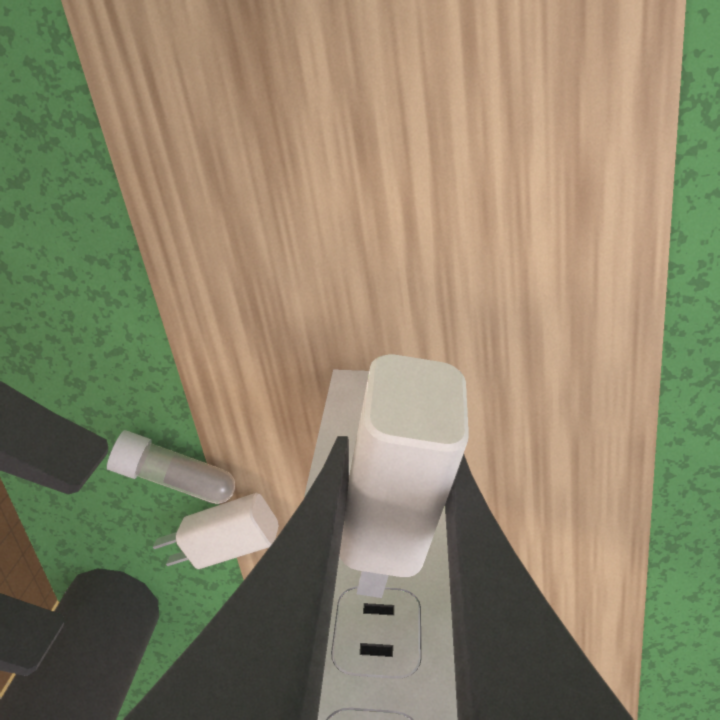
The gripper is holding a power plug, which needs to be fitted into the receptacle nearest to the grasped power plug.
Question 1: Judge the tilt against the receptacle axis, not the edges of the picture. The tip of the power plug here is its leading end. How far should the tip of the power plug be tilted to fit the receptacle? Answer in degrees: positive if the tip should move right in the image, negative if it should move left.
+7.9°
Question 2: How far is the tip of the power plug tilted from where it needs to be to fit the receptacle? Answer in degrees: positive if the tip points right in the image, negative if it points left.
-7.9°
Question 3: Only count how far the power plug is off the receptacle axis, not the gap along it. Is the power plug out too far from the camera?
Yes
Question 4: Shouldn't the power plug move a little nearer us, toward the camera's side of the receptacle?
Yes
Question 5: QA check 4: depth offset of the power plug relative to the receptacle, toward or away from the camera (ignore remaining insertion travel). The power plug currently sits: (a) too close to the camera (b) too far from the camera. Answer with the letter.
b
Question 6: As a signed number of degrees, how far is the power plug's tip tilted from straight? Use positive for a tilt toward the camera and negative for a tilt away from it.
-13.1°
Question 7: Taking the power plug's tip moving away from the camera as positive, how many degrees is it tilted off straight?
13.1°
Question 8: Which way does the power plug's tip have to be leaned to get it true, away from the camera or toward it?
Toward
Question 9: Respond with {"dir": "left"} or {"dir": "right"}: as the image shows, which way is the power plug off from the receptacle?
{"dir": "left"}
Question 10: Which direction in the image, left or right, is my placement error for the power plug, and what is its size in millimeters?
Left, 2.0 mm
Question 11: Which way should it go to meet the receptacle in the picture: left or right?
Right
